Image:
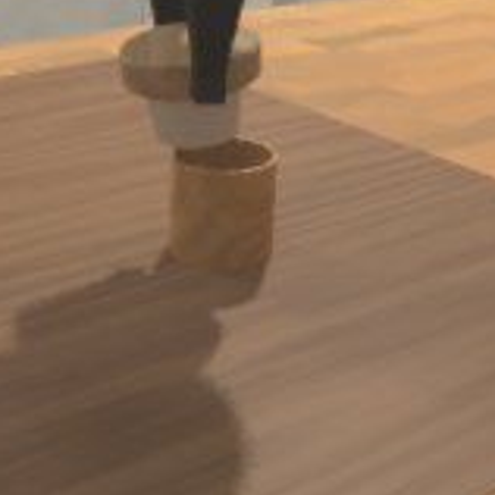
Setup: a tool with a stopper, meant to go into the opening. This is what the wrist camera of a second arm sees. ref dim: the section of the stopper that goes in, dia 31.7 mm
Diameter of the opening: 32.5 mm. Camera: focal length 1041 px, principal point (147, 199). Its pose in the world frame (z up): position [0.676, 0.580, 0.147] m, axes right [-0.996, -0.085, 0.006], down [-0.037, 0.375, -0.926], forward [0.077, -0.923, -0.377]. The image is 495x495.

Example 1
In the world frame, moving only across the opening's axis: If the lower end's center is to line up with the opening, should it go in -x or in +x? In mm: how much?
-x, 9.0 mm

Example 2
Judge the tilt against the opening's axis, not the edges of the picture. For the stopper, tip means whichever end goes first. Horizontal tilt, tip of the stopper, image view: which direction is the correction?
Left

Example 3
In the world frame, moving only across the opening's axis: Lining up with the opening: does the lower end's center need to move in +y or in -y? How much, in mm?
Unclear from this view: somewhere between 6.0 mm -y and 7.0 mm +y. A closer look or another angle would help.

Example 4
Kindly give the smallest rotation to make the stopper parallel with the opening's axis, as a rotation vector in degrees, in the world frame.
[5, -6, 0]

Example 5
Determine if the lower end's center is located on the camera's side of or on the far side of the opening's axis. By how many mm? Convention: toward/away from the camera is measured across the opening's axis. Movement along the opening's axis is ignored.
Unclear from this view: probably between 11.0 mm to the camera's side and 2.0 mm to the far side. A closer look or another angle would help.

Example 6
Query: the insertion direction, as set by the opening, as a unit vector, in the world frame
[0.00, 0.00, -1.00]

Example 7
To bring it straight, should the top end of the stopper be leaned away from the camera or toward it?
Lean it 5.1 degrees away from the camera.

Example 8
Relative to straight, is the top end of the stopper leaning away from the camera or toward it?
It leans 5.1 degrees toward the camera.
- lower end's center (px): (196, 130)
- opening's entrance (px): (223, 153)
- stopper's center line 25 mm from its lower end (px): (190, 57)
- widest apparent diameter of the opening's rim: 99 px
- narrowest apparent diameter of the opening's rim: 33 px
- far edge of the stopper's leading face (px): (197, 114)
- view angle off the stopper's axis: 66.8°
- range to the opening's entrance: 34.1 cm
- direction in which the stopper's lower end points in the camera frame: [0.10, 0.89, 0.45]
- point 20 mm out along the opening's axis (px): (225, 94)
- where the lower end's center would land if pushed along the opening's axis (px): (196, 153)
